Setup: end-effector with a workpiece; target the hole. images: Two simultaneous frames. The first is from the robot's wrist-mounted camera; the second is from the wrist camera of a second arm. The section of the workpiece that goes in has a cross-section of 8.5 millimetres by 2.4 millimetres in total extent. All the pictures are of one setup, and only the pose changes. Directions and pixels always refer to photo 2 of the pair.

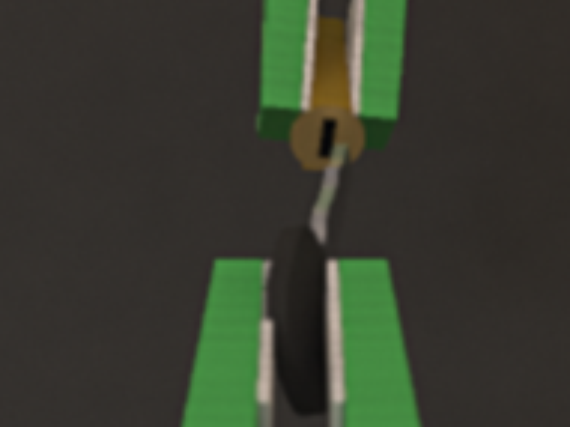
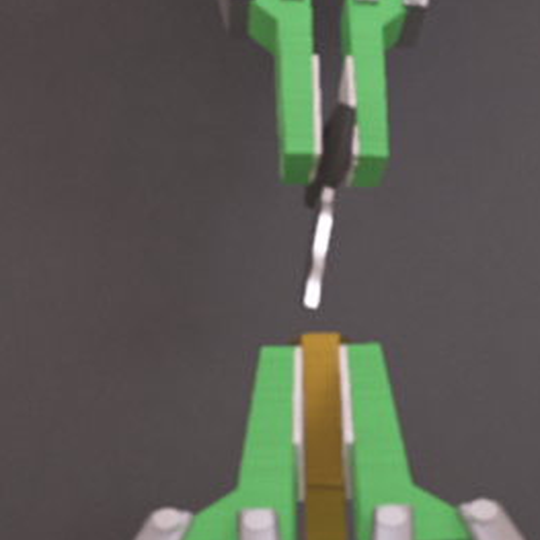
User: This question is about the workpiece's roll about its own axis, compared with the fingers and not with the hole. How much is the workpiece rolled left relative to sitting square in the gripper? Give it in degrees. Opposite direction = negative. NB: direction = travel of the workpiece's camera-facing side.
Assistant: -15
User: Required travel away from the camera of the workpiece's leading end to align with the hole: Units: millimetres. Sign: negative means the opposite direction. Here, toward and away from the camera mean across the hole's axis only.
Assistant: +2.1
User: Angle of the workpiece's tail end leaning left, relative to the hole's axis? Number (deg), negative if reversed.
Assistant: -8
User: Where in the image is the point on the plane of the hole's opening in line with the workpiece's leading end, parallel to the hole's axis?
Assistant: (309, 340)
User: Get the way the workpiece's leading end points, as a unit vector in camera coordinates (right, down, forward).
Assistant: [-0.12, 0.78, -0.61]

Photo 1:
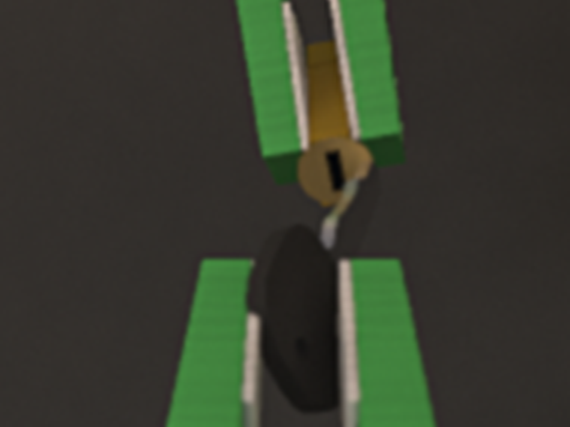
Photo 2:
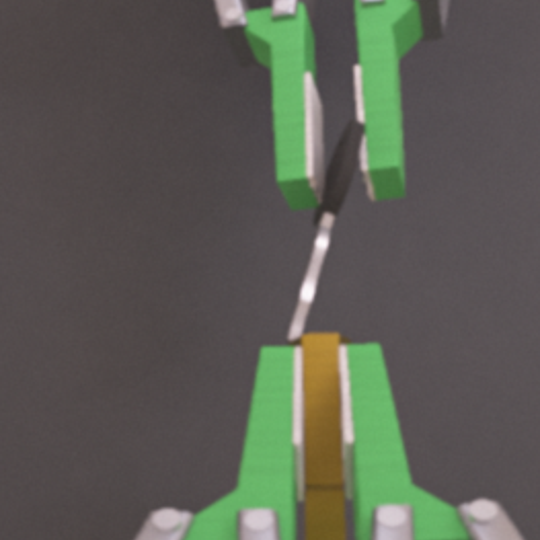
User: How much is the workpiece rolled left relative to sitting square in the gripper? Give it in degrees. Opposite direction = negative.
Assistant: -26
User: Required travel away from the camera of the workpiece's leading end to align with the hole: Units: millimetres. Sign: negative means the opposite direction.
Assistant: -0.1
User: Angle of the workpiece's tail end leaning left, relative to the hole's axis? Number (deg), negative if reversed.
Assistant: -16
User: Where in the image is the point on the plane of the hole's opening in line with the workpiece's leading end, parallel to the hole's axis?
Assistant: (292, 344)
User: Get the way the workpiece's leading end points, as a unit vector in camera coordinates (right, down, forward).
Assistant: [-0.25, 0.84, -0.48]

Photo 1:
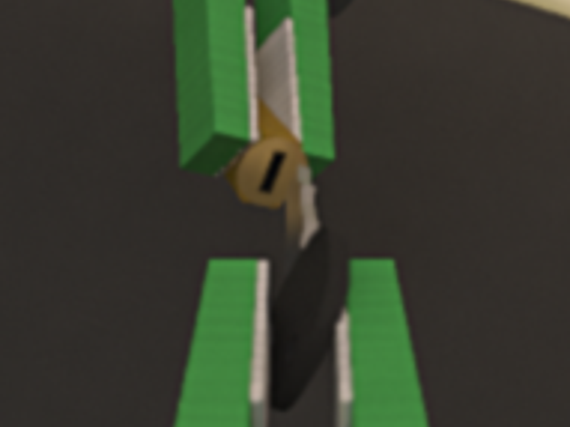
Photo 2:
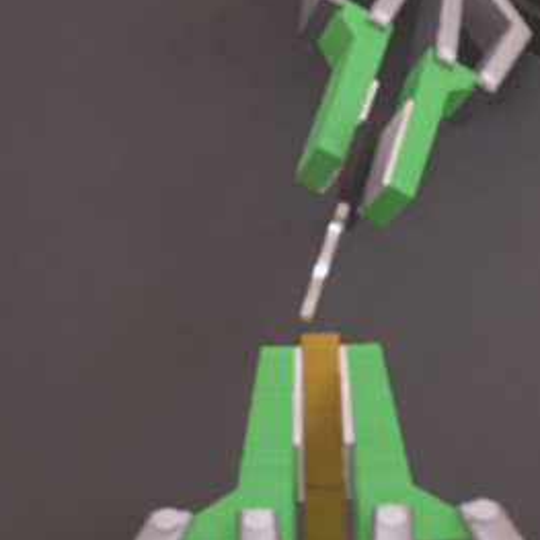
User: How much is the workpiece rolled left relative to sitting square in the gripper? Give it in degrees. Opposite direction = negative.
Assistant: +25
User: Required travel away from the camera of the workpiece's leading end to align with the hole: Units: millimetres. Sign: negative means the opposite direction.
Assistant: +3.0
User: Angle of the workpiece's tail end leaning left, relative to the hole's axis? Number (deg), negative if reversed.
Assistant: -18
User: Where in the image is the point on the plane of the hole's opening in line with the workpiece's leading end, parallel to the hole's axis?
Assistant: (306, 339)
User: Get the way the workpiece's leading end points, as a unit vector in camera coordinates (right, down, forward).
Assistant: [-0.29, 0.72, -0.63]
